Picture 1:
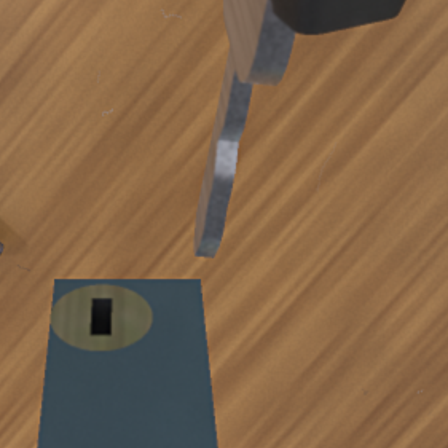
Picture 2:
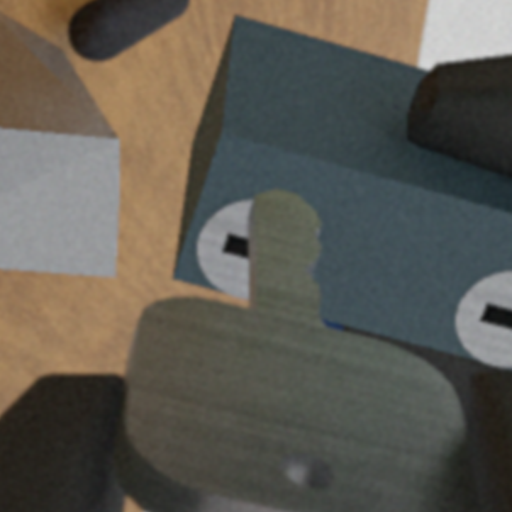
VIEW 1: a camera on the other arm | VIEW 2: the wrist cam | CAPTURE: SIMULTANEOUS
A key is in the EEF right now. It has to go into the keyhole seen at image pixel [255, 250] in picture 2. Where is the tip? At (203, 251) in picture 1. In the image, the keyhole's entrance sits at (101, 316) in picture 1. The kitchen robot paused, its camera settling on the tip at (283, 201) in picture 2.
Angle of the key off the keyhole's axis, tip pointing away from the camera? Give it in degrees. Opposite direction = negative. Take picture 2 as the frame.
7
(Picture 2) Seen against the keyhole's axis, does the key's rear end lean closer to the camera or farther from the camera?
closer
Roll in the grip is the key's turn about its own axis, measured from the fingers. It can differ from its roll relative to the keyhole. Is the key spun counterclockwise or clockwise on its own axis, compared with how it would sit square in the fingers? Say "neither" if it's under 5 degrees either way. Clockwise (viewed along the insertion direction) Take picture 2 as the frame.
clockwise
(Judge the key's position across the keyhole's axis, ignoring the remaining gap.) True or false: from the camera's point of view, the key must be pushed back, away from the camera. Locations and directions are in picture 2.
True
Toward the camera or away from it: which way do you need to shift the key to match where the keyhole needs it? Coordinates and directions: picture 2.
Away
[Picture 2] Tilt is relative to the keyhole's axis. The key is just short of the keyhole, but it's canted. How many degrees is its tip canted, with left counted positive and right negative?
+2°
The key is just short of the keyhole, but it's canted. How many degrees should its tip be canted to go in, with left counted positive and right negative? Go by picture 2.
-2°
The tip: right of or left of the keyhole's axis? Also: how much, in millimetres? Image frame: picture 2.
2.7 mm right
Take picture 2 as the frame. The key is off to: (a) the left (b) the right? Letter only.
b
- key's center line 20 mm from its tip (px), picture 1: (233, 108)
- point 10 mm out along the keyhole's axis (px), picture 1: (100, 251)
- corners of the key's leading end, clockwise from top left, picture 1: (193, 245), (212, 247), (213, 258), (194, 256)
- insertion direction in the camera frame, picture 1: [0.00, 0.89, 0.46]
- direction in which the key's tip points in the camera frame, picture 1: [-0.13, 0.88, 0.46]
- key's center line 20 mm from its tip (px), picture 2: (289, 295)
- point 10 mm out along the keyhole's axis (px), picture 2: (252, 304)
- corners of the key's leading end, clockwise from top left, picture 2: (276, 188), (296, 193), (289, 214), (270, 209)
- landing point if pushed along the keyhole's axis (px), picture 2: (284, 154)
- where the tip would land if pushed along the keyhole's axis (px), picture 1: (200, 313)
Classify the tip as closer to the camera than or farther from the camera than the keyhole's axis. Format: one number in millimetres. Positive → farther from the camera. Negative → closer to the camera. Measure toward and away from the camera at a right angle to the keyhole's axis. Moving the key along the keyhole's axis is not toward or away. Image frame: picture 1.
0.9
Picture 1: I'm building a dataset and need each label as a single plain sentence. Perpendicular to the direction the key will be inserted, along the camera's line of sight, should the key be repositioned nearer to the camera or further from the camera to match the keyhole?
It should be repositioned nearer to the camera.
